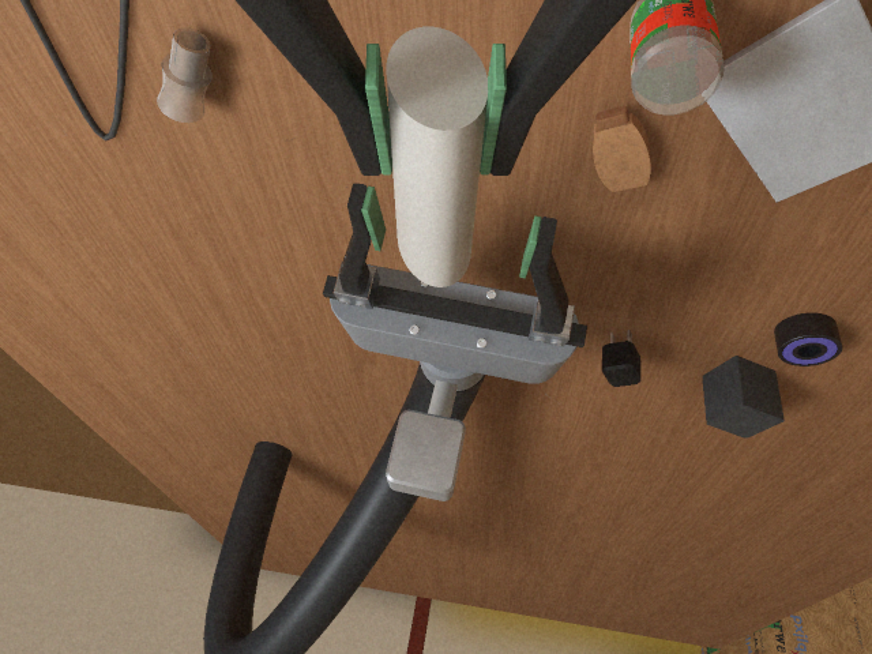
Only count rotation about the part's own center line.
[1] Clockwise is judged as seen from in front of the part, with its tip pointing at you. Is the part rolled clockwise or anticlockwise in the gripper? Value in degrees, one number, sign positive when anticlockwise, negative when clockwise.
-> -11
